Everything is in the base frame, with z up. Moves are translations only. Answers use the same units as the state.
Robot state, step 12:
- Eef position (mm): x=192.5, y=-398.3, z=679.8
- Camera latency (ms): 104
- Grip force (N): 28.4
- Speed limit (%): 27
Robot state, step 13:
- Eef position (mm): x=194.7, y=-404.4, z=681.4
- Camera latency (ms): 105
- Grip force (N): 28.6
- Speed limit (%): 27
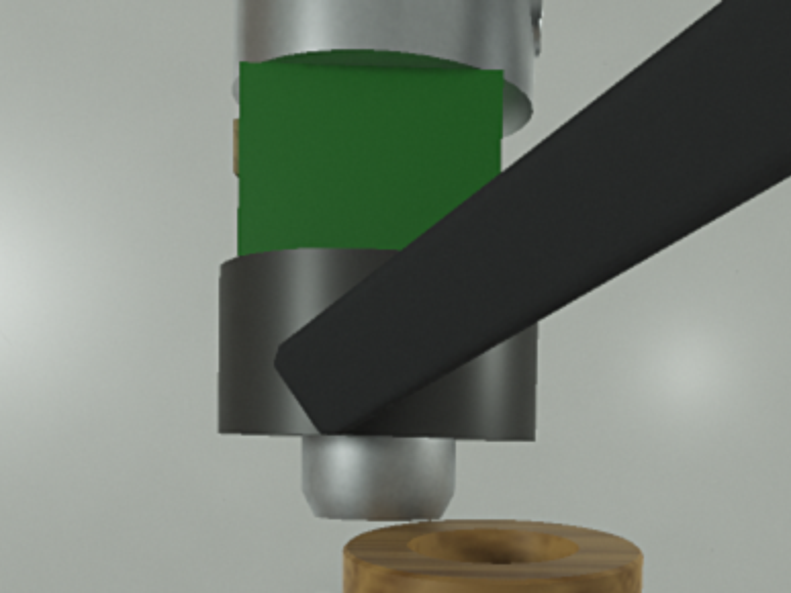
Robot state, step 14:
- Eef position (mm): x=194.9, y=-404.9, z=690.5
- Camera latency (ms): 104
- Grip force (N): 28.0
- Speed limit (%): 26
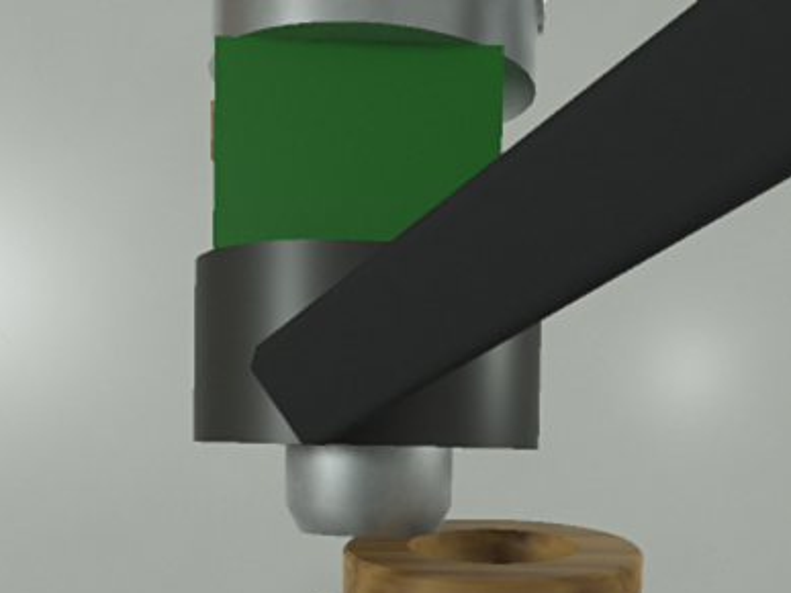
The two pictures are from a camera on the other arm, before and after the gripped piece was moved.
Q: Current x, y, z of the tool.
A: x=194.9, y=-404.9, z=690.5
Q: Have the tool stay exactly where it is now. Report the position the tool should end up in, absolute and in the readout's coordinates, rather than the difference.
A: x=194.9, y=-404.9, z=690.5
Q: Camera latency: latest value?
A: 104 ms
